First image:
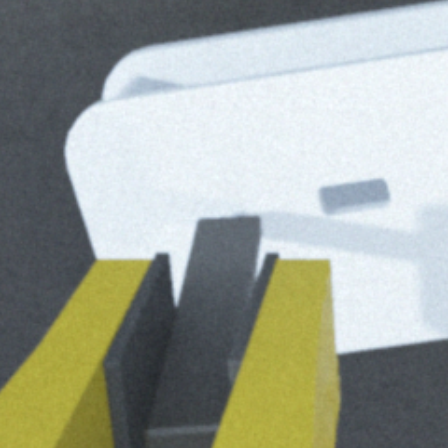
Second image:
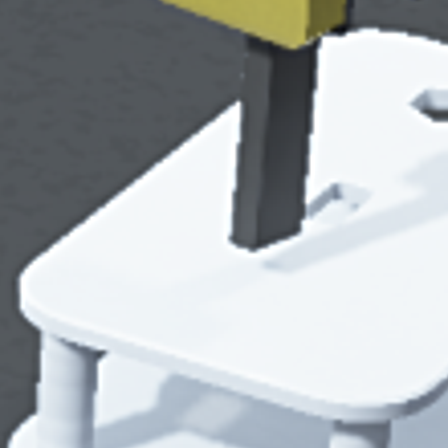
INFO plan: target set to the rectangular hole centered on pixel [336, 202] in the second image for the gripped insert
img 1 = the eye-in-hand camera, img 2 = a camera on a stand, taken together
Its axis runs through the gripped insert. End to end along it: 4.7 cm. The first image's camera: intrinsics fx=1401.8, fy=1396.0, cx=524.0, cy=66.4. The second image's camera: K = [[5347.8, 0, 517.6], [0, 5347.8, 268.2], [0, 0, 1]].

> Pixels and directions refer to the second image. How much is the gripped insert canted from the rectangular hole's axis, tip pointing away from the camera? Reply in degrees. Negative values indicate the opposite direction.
-8
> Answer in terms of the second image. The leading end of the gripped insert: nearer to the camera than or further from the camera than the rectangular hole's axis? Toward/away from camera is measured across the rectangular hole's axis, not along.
nearer
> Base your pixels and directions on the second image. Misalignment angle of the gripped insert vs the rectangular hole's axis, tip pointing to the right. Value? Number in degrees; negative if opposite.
0
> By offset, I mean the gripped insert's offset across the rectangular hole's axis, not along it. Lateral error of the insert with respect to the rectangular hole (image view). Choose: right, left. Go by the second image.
Left
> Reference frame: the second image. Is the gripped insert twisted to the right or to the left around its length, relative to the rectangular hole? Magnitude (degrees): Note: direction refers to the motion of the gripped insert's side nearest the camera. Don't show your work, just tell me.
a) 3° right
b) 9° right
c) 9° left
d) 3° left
c
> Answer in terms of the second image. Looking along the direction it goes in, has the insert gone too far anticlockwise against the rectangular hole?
No
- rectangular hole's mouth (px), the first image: (354, 197)
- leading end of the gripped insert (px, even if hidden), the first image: (229, 226)
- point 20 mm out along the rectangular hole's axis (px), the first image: (334, 282)
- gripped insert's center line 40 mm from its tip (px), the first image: (196, 403)
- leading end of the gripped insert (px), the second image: (265, 241)
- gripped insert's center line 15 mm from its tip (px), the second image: (280, 77)
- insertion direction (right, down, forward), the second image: [-0.10, 0.89, 0.45]
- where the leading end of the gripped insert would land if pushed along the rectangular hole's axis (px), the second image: (263, 266)
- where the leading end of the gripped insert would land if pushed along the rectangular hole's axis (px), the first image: (233, 216)
